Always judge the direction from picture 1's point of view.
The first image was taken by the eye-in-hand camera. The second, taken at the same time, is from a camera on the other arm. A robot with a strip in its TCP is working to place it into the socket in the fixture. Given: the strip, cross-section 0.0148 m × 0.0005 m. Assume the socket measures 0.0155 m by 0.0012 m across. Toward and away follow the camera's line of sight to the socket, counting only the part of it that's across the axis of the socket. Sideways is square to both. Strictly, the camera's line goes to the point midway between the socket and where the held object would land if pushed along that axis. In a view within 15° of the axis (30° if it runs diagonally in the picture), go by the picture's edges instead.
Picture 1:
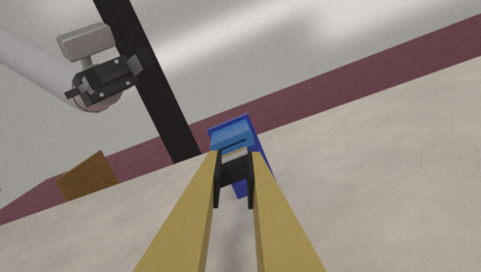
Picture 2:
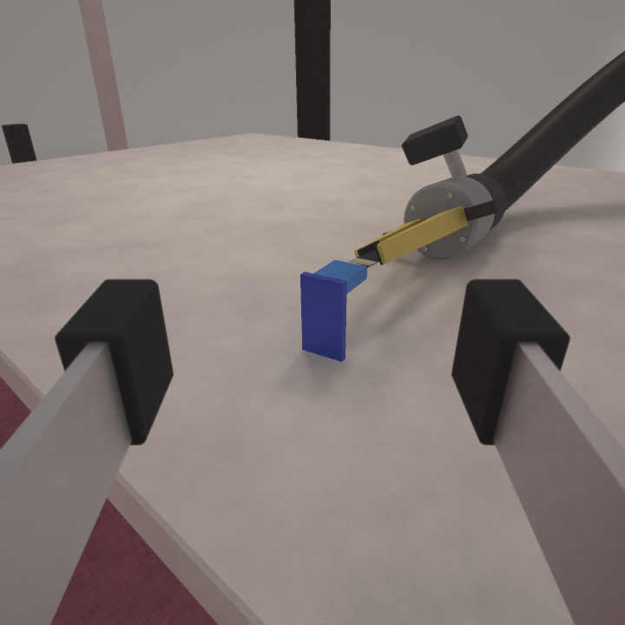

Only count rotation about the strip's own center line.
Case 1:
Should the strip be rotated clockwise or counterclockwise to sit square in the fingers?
Clockwise
